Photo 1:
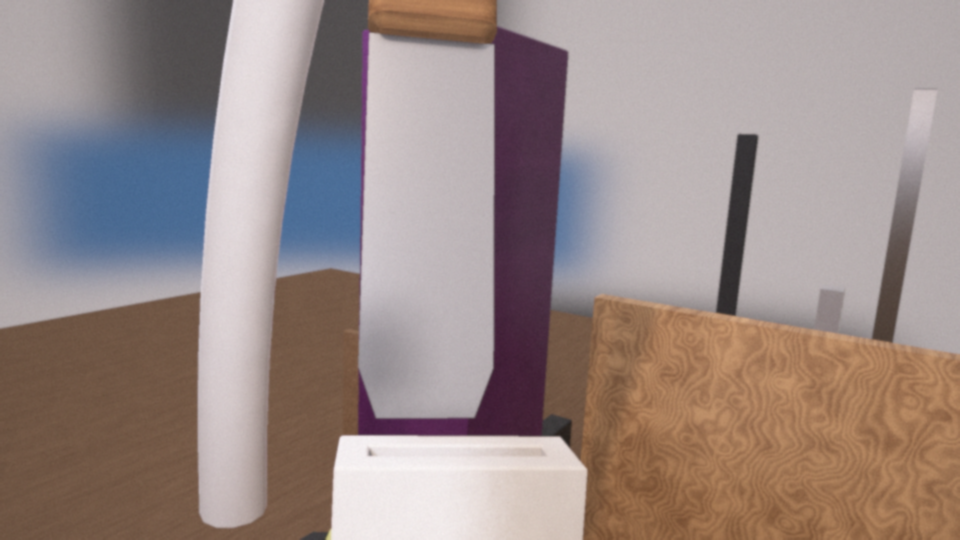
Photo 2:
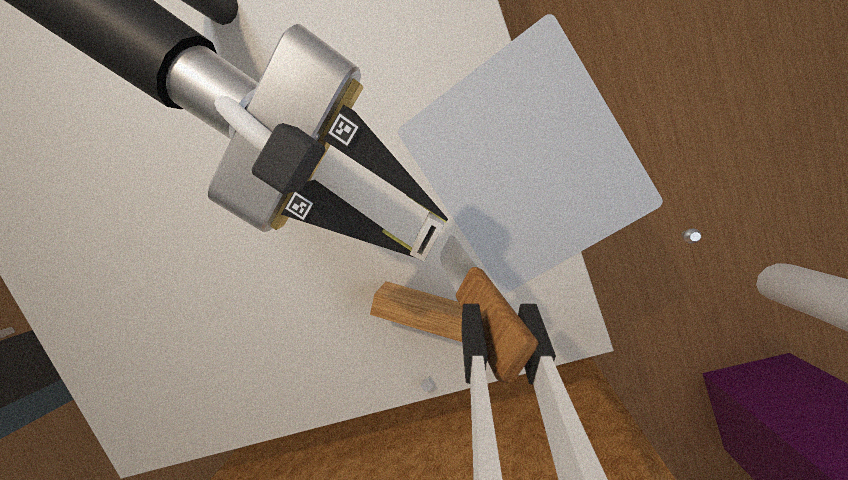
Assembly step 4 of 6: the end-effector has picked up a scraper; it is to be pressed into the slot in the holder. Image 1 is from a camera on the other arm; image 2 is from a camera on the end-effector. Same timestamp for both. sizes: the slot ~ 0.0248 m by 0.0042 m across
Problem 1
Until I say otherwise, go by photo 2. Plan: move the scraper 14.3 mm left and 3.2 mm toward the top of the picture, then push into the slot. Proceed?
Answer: No. Tilt the scraper's back end 12° left and 5° toward the top of the picture, pivoting on its tip. Then make that move, and push it straight in.
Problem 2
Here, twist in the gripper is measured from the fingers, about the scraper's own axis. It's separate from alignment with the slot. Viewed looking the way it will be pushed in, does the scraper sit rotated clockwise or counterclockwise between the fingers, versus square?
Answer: clockwise
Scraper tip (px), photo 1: [425, 417]
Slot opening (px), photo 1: [458, 450]
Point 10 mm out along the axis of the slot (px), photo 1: [462, 379]
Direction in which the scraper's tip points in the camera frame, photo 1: [-0.01, 0.99, -0.15]
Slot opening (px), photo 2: [426, 240]
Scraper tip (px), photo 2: [445, 244]
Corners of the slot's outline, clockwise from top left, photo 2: [431, 225], [436, 227], [421, 255], [416, 252]
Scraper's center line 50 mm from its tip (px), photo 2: [462, 272]
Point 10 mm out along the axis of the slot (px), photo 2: [426, 243]
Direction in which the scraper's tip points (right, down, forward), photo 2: [-0.15, -0.35, 0.92]
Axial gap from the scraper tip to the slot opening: 0.3 mm
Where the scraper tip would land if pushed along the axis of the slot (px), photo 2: [445, 244]
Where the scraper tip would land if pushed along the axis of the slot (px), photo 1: [425, 419]
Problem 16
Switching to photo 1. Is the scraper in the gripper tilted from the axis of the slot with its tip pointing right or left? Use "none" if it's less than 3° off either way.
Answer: none
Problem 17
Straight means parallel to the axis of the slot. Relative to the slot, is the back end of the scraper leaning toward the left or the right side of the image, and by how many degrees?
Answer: Toward the left side, 2 degrees
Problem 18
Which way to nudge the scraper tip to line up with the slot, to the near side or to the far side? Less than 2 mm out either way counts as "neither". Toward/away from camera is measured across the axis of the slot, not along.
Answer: Near side
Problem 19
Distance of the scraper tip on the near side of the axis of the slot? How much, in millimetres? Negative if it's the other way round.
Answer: -13.7
